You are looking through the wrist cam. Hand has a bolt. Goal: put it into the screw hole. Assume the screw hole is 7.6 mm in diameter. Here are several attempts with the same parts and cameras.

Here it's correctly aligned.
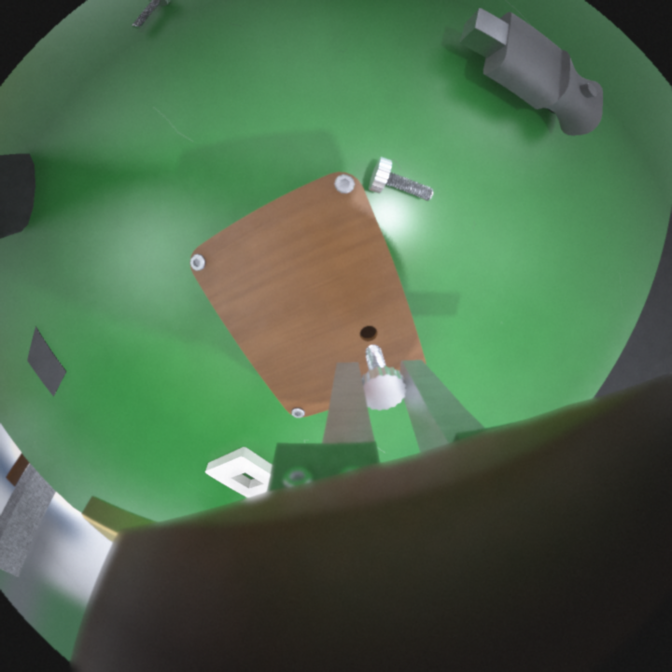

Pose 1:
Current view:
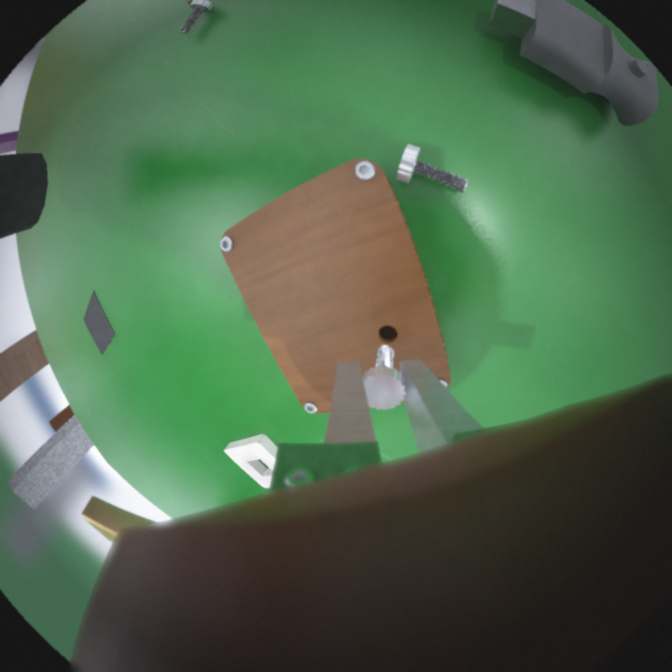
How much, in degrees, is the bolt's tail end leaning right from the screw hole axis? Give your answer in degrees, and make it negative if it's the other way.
4
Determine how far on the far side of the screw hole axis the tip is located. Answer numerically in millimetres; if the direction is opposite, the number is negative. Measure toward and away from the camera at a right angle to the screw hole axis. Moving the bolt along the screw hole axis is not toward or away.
5
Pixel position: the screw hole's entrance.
x=387, y=334
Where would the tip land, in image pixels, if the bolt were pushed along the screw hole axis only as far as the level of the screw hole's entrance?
x=387, y=345
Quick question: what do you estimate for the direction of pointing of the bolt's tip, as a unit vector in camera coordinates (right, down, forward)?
[0.20, -0.48, 0.85]
